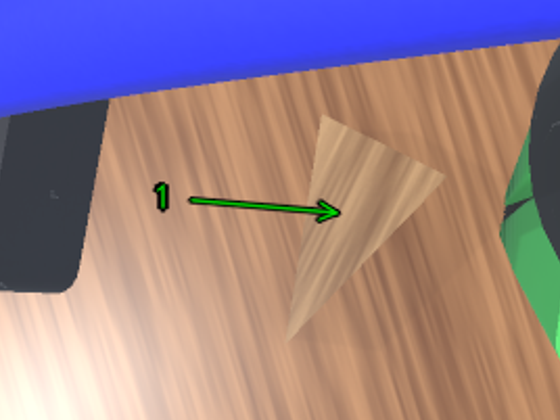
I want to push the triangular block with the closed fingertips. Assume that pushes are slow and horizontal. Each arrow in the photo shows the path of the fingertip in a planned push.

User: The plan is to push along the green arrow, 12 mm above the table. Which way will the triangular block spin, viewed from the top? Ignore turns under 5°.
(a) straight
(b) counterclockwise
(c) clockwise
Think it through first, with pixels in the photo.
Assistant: The push goes from (191, 200) to (336, 212).
In the photo, it goes mostly right.
The center of mass is at (349, 213).
The push's line passes through the center of mass.
Pushing right, through the center of mass, slides it with almost no turn.
Answer: a
